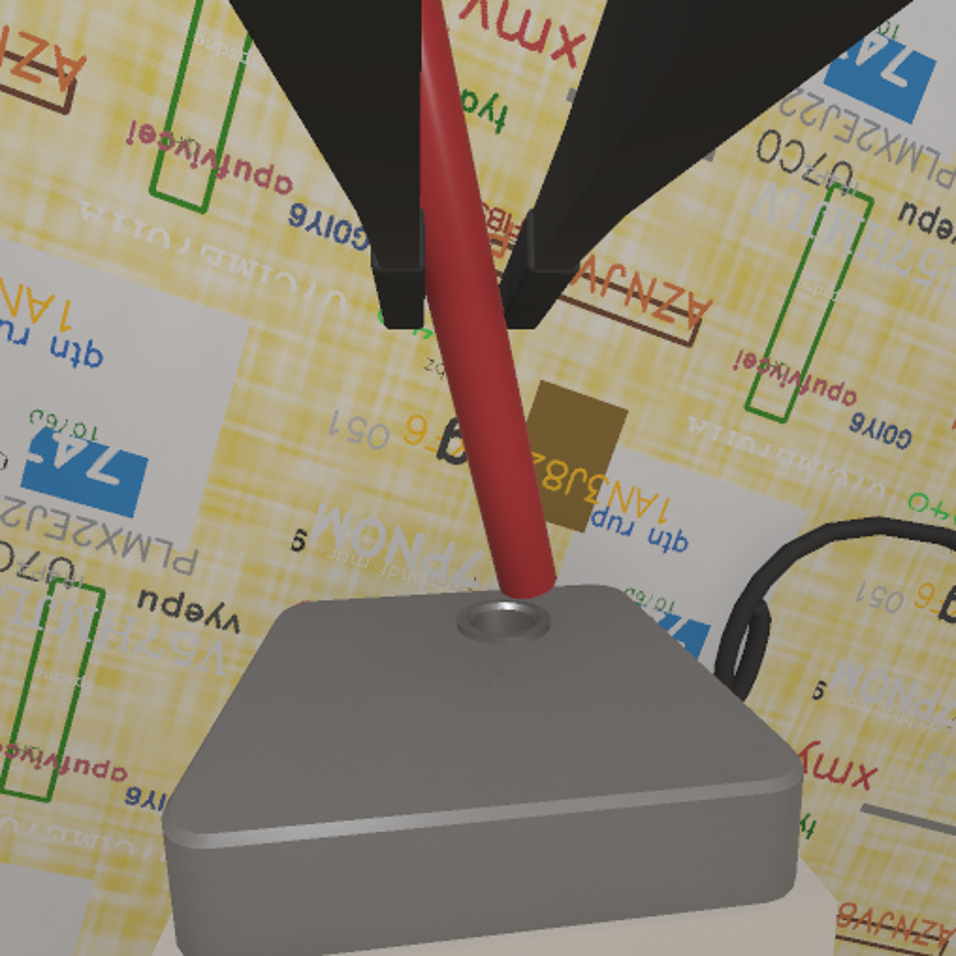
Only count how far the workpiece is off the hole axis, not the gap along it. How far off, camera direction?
5.4 mm too far from the camera.
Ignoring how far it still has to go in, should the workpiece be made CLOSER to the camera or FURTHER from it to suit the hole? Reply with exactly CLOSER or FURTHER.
CLOSER
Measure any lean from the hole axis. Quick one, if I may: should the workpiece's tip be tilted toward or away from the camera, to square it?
Toward
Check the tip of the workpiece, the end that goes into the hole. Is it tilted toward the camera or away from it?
Away from it
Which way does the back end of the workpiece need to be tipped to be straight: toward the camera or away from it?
The back end needs to be tipped away from the camera.
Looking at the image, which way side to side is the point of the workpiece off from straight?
Right
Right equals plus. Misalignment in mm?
6.6 mm
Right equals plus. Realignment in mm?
-6.6 mm
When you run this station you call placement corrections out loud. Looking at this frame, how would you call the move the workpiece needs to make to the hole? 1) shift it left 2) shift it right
1
